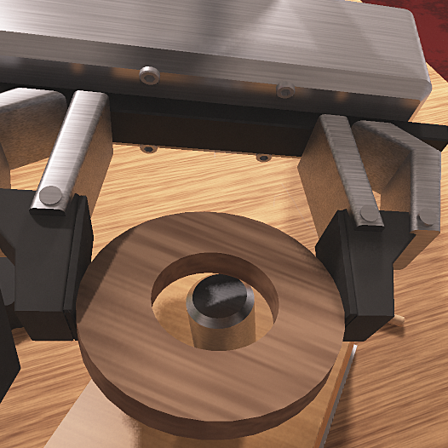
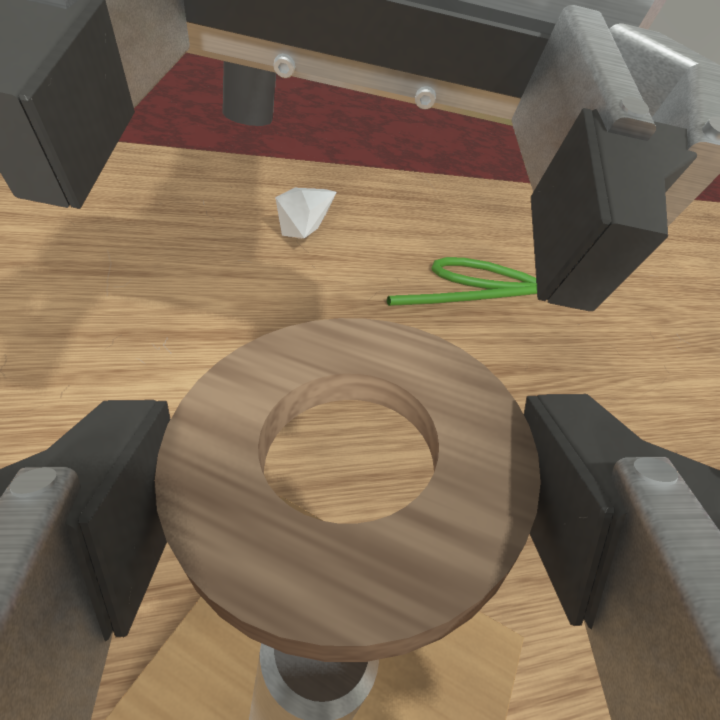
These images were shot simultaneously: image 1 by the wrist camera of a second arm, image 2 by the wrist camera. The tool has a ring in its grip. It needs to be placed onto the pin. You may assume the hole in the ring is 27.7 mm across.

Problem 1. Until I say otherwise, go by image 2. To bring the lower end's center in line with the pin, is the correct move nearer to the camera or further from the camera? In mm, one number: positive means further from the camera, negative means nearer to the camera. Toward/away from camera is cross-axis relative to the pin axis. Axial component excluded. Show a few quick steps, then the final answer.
Image 2: lower end at [349, 464], pin at [322, 645]
Image 1: lower end at [212, 318], pin at [219, 295]
Let g be the gap along the axis, d the offset away from image 2's camera, and s the offset to the right in image 2
s ≈ -4.8 mm
In image 2 it looks 25.2 mm out along the axis: 0.35 g + 0.93 d + 0.07 s = 25.2
In image 1 it looks -4.8 mm out along the axis: 0.6 g - 0.76 d + 0.26 s = -4.8
Solving: g = 19.5 mm, d = 20.1 mm
=> -20.1
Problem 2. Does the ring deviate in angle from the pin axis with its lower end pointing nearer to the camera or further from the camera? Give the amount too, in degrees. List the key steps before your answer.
Lower end at [349, 464]
10 mm back along its center line: [348, 427]
If it were straight, that would be at [360, 424]
The difference has a component of 5.9 px nearer to the camera
At about 4.94 px/mm, that's 5.9 / 4.94 = 1.2 mm
Its top leans asin(1.2 / 10) = 7° that way, so its lower end points further from the camera
=> 7° further
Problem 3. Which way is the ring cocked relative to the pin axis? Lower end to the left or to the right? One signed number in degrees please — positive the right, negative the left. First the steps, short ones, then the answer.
Lower end at [349, 464]
10 mm back along its center line: [348, 427]
If it were straight, that would be at [360, 424]
The difference has a component of 10.2 px to the left
At about 6.64 px/mm, that's 10.2 / 6.64 = 1.5 mm
Its top leans asin(1.5 / 10) = 9° that way, so its lower end points to the right
=> 9
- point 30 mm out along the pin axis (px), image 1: [211, 220]
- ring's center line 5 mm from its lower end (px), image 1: [215, 303]
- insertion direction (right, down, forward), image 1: [-0.01, 0.70, 0.71]
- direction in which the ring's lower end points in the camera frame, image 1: [-0.18, 0.75, 0.64]
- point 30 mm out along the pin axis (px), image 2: [357, 551]
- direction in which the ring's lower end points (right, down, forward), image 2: [-0.01, 0.70, 0.71]
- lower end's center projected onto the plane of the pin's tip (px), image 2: [331, 527]
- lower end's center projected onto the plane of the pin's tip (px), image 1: [219, 362]
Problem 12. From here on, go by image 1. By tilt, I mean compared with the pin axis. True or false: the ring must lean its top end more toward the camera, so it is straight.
True
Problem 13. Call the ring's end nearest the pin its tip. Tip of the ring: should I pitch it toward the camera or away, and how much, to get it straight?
Away, 3°
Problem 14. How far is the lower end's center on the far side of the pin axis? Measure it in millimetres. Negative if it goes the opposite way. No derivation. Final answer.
-20.5
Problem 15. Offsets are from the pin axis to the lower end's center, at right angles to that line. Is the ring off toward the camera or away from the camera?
toward the camera
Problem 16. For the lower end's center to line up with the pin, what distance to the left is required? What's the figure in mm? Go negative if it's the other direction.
-2.4
